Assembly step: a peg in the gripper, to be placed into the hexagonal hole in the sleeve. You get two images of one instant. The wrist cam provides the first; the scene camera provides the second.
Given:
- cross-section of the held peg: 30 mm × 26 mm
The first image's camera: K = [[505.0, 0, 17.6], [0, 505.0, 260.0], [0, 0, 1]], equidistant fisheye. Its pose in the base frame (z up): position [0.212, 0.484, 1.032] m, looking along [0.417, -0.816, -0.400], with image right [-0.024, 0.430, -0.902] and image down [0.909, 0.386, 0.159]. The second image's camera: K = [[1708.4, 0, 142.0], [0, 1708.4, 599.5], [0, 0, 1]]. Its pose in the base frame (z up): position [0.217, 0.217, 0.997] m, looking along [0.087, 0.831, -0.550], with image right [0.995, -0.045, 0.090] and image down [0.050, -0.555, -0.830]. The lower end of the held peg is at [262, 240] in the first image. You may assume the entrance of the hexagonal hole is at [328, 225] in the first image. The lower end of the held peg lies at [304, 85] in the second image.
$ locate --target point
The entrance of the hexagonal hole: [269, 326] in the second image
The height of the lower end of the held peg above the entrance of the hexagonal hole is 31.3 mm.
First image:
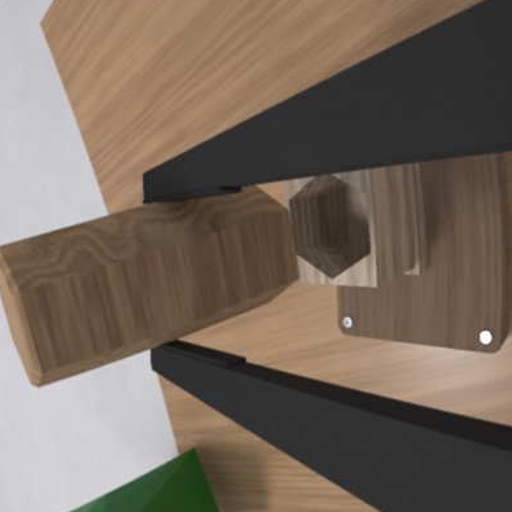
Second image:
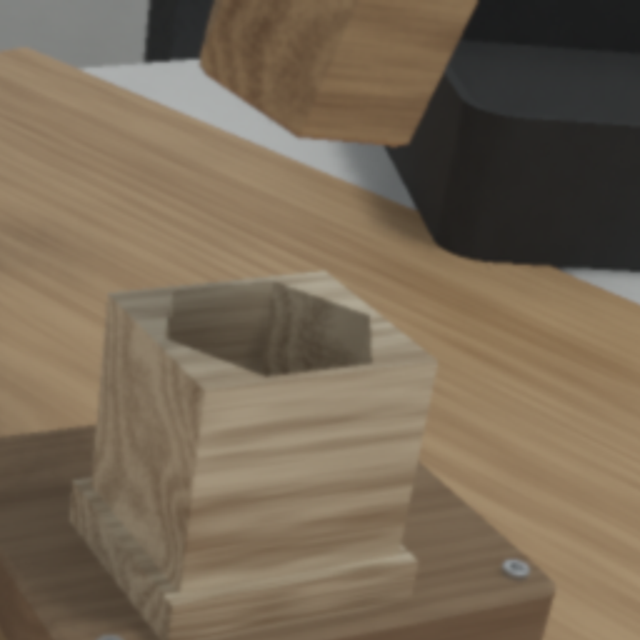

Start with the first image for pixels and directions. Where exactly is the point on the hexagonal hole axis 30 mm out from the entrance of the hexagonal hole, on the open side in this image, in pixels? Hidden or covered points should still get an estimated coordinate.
[265, 239]
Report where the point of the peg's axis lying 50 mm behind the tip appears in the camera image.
[61, 306]
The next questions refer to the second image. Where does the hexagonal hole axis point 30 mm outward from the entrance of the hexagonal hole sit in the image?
[302, 95]
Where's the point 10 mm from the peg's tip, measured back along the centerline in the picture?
[336, 8]
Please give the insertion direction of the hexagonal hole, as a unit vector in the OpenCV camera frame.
[-0.09, 0.83, 0.55]
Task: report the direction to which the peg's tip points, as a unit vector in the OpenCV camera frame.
[-0.31, 0.68, 0.66]
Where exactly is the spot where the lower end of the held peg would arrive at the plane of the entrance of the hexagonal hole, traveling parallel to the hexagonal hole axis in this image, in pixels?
[269, 326]
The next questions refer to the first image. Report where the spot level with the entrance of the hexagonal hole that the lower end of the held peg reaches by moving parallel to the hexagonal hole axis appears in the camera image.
[328, 224]
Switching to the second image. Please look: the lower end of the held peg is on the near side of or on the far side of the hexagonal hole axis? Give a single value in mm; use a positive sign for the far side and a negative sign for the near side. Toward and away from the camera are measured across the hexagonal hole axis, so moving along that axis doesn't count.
0
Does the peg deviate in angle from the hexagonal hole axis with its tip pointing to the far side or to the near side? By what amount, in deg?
far side, 9 degrees
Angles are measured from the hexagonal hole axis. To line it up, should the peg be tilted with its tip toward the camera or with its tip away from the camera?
Tilt it 9° with its tip toward the camera.
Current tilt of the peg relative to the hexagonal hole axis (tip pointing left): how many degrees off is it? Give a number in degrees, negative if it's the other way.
14
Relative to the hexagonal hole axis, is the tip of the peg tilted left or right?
left
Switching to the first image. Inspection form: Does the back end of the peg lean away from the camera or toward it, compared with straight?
The back end leans 16° away from the camera.
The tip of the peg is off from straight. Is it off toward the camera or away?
toward
